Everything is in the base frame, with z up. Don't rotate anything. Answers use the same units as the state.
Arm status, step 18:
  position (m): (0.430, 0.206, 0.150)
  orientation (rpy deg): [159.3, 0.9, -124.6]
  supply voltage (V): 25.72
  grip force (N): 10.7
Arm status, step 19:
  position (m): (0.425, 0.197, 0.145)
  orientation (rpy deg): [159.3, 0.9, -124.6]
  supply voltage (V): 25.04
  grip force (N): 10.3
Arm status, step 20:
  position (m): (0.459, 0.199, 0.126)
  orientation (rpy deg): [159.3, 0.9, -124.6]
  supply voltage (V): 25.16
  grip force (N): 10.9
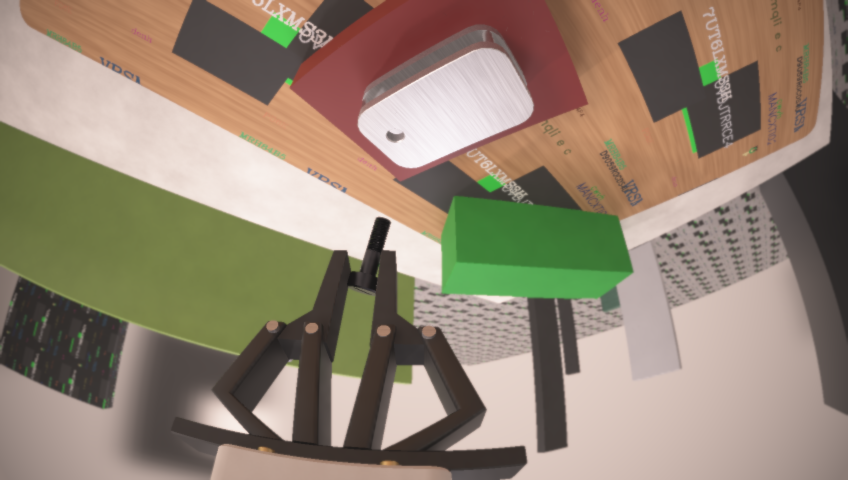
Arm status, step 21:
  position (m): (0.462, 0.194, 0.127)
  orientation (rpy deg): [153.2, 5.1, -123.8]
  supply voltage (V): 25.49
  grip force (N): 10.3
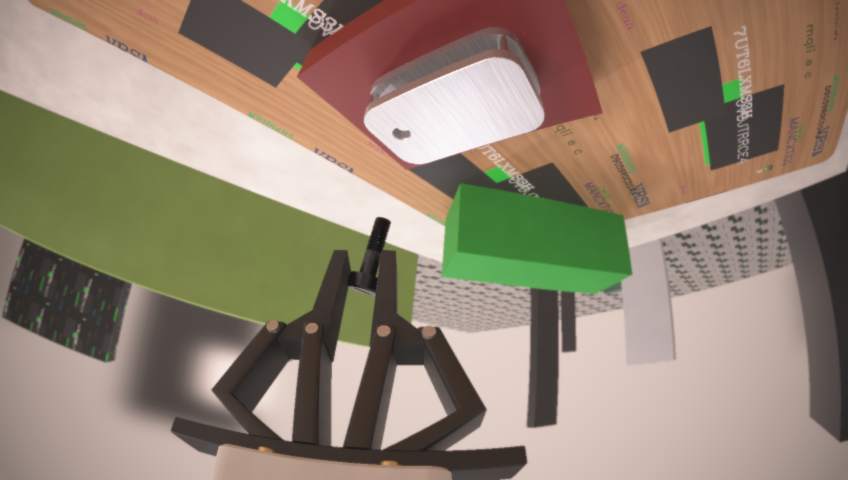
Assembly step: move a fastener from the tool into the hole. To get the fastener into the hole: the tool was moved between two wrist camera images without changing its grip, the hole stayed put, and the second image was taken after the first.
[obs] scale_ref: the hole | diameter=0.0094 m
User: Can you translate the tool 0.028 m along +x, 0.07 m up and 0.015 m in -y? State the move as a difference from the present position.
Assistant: (0.028, -0.015, 0.070)
